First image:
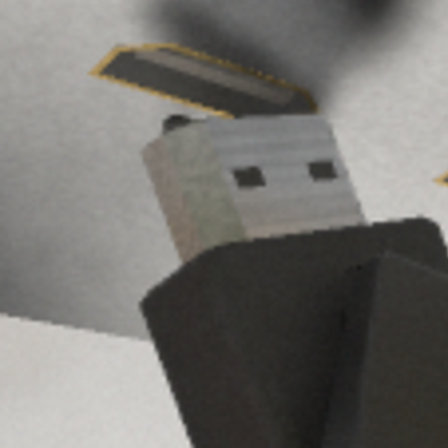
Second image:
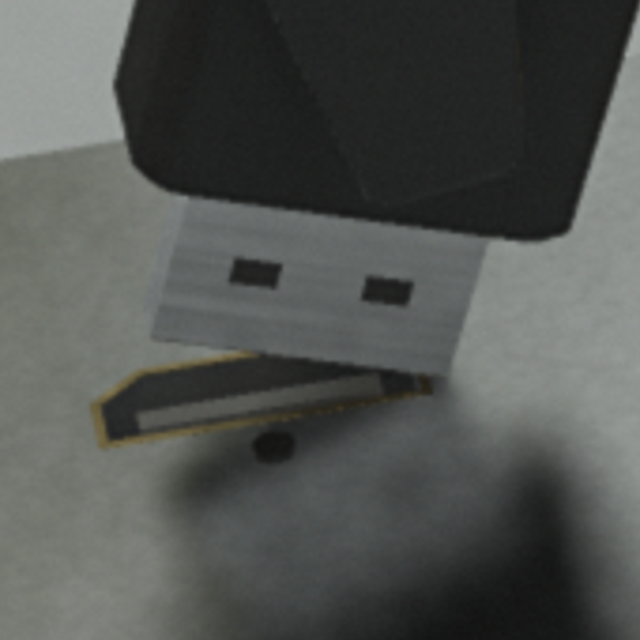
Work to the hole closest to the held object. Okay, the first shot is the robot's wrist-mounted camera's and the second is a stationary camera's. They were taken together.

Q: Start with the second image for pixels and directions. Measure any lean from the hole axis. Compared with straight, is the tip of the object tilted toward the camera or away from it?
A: The tip is tilted 2° toward the camera.
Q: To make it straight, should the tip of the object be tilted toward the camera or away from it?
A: The tip should be tilted 2° away from the camera.
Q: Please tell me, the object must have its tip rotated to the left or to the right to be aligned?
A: To the right.
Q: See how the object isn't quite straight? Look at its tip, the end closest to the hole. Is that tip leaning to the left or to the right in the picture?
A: Left
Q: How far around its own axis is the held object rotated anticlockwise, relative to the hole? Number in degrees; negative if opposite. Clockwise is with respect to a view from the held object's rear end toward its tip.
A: 0
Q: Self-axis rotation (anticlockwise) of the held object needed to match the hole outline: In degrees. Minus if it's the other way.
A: 0
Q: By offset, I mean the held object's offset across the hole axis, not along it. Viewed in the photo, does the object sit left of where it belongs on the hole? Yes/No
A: No
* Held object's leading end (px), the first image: [245, 128]
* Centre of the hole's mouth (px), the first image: [218, 87]
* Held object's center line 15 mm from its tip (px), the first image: [324, 339]
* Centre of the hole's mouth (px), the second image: [257, 386]
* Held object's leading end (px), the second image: [291, 334]
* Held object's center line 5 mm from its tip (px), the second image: [318, 241]
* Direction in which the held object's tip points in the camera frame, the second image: [-0.26, 0.78, 0.57]
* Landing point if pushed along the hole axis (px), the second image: [297, 379]
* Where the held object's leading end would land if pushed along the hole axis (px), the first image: [243, 95]
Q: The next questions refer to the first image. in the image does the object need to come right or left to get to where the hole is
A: left
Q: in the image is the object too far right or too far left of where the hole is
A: too far right
